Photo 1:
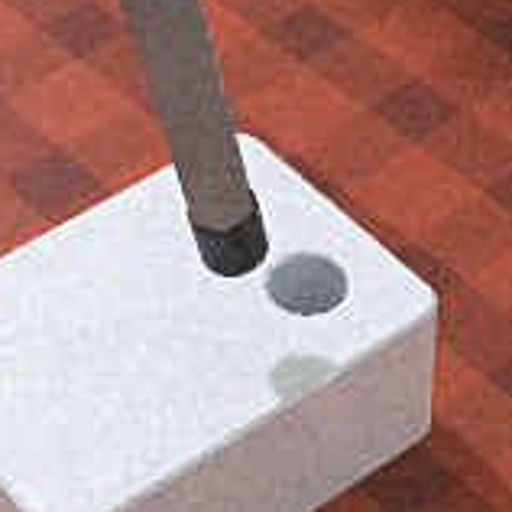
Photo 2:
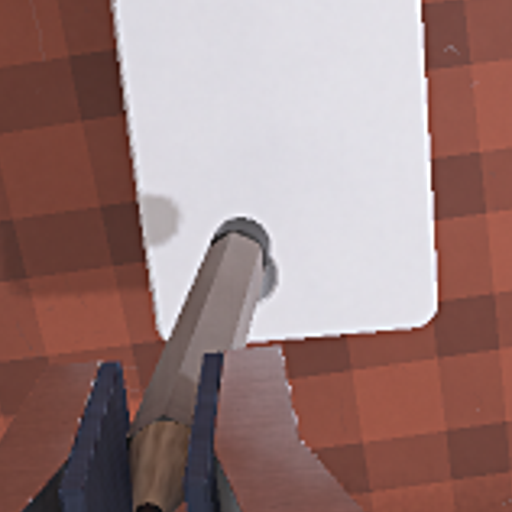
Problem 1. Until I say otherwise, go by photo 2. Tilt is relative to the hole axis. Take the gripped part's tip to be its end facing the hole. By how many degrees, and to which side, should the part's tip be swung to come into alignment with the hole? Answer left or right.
4 degrees, left

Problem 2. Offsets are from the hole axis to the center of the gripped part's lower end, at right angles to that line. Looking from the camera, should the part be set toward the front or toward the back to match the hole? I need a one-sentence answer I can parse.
It should be set toward the back.

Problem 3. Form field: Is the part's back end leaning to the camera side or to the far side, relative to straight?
The back end leans 10° to the camera side.
